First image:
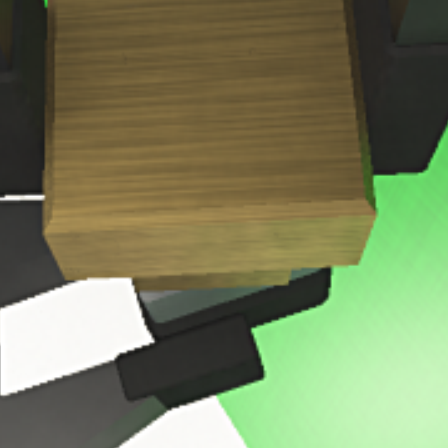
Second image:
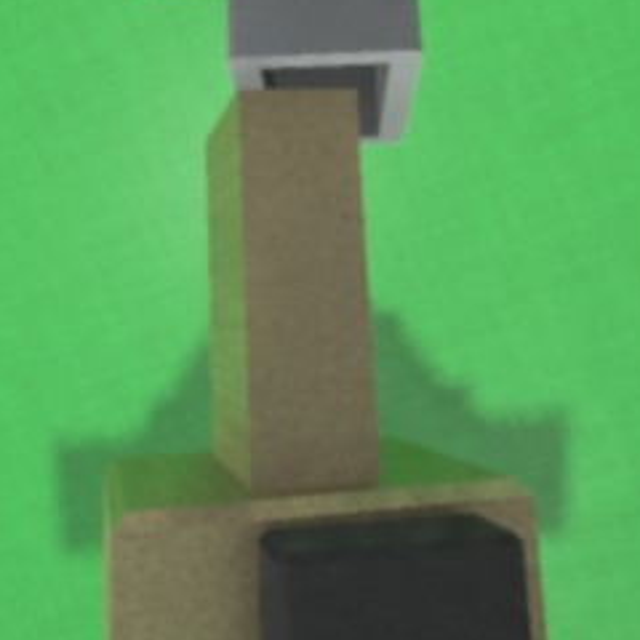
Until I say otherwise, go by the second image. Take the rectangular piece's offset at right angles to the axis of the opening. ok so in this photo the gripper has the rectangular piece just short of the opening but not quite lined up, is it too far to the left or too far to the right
too far to the left
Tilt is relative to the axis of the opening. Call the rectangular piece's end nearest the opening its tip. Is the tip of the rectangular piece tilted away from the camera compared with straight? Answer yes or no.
no
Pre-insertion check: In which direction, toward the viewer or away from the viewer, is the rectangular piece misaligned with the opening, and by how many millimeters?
Toward the viewer, 2.0 mm
